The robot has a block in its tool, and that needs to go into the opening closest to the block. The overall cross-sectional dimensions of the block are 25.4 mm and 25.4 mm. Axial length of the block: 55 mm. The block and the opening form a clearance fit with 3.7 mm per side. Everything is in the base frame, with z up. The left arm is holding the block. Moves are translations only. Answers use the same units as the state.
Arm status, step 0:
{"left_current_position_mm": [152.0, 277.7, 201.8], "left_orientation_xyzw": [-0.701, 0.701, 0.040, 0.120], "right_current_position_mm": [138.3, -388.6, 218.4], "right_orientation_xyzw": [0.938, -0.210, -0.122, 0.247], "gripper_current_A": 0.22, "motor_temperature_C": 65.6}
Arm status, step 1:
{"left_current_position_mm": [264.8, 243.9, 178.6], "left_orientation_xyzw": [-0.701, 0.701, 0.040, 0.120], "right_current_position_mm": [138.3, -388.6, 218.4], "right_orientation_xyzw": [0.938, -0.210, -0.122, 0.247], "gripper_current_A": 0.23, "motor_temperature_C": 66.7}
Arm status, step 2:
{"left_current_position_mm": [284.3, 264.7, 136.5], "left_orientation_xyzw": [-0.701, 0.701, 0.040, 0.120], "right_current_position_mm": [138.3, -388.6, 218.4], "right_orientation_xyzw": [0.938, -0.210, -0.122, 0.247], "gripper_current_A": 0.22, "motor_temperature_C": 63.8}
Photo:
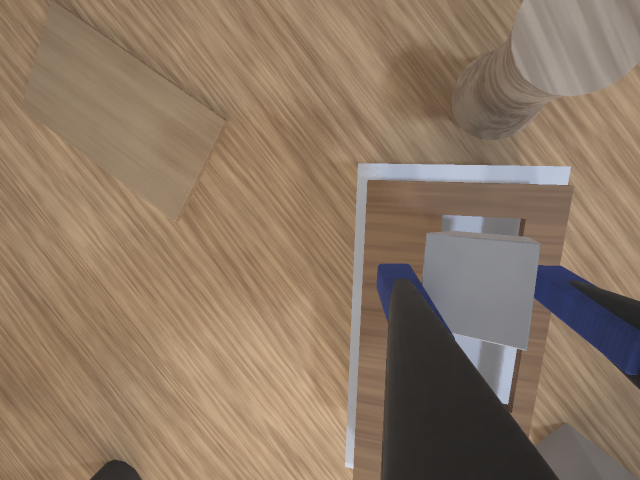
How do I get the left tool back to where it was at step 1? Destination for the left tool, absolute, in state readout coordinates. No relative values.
[264.8, 243.9, 178.6]

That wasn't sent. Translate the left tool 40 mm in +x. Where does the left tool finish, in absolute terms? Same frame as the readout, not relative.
[324.3, 264.7, 136.5]
